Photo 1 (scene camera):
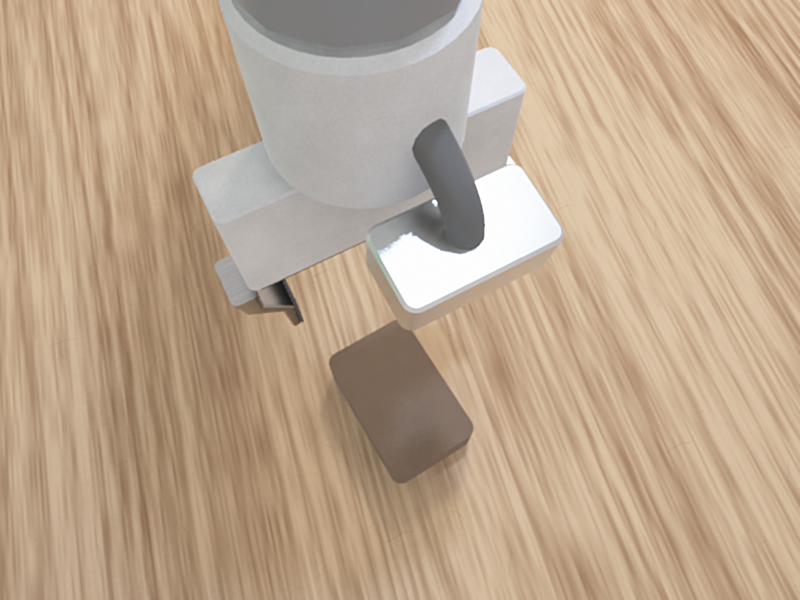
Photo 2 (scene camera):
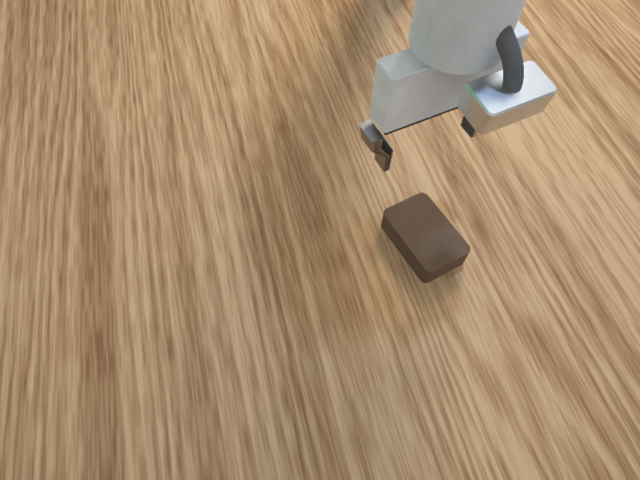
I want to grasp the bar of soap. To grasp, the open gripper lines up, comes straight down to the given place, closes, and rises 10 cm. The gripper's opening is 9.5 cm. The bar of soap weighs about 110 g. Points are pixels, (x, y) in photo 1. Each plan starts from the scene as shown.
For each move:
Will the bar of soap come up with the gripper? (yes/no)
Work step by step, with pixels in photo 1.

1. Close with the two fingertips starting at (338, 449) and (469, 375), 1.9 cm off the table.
Way in: clear.
The fingers overlap it by 0.7 cm from their tips.
Width at the pads: 5.7 cm
Once gripped, the pads press on it head-on.
Weight: about 110 g
Center of mass: (399, 399), 0.9 cm horizontally from the middle of where it's gripped
The pads can hold that.
Answer: yes

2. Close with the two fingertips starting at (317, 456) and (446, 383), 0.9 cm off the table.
Way in: clear.
The fingers overlap it by 1.8 cm from their tips.
Width at the pads: 5.7 cm
Once gripped, the pads press on it head-on.
Weight: about 110 g
Center of mass: (399, 399), 0.5 cm horizontally from the middle of where it's gripped
The pads can hold that.
Answer: yes

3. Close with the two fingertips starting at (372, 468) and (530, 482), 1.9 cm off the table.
Way in: clear.
The fingers overlap it by 0.8 cm from their tips.
They meet a corner or a slope.
That's too steep for friction to hold.
Answer: no

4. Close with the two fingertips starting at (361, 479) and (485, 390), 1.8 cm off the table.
Way in: clear.
The fingers overlap it by 0.8 cm from their tips.
Width at the pads: 5.8 cm
Once gripped, the pads press on it head-on.
Weight: about 110 g
Center of mass: (399, 399), 2.8 cm horizontally from the middle of where it's gripped
The pads can hold that.
Answer: yes

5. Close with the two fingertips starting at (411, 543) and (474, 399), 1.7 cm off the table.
Way in: clear.
The fingers overlap it by 0.9 cm from their tips.
They meet a corner or a slope.
That's too steep for friction to hold.
Answer: no

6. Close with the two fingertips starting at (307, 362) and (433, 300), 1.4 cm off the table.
Way in: clear.
The fingers overlap it by 1.2 cm from their tips.
They only catch its edge, so the first finger pushes it aside.
Answer: no

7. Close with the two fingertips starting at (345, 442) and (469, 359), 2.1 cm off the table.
Way in: clear.
The fingers overlap it by 0.5 cm from their tips.
Width at the pads: 5.7 cm
Once gripped, the pads press on it head-on.
Weight: about 110 g
Center of mass: (399, 399), 0.5 cm horizontally from the middle of where it's gripped
The pads can hold that.
Answer: yes

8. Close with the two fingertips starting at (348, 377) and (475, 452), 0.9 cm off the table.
Way in: a finger hits the bar of soap at (352, 357).
Answer: no
